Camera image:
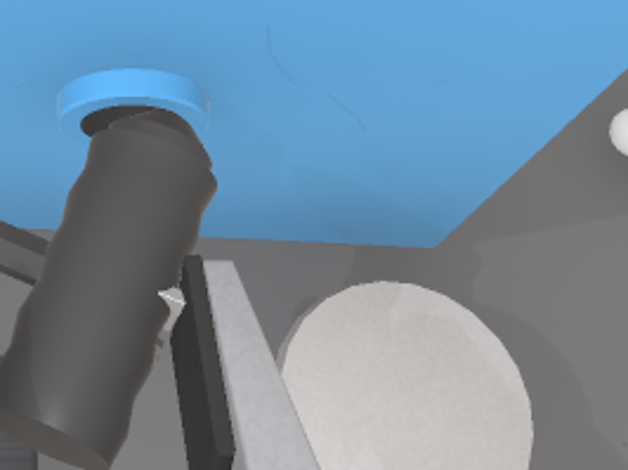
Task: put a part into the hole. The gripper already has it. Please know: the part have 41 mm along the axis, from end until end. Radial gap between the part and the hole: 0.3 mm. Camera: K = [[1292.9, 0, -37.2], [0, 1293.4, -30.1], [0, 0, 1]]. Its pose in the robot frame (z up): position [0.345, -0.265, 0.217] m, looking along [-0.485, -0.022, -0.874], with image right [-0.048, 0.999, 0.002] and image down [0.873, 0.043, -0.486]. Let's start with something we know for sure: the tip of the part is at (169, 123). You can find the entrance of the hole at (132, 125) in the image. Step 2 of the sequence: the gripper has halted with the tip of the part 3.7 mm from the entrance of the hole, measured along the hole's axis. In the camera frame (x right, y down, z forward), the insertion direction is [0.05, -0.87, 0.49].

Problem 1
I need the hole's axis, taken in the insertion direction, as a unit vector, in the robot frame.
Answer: [-1.00, 0.00, 0.00]
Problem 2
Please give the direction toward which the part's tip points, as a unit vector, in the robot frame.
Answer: [-0.93, 0.36, -0.03]
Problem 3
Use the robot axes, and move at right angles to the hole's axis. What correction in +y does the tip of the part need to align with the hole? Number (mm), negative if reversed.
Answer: -3
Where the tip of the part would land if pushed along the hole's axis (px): (168, 96)
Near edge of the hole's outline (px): (131, 104)
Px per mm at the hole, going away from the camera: 2.9
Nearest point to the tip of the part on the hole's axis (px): (132, 151)
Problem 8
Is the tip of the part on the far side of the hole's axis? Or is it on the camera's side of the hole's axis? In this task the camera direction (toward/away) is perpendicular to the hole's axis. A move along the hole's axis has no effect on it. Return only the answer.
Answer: Camera's side
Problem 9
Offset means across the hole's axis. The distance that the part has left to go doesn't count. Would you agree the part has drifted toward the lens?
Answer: Yes
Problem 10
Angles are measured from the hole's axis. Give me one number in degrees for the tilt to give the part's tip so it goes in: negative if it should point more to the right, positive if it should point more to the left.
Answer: +21°
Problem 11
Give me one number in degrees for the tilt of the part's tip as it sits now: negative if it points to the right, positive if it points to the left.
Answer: -21°
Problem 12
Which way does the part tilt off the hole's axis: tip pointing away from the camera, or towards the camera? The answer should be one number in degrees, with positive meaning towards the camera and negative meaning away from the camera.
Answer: -5
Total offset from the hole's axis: 11 mm
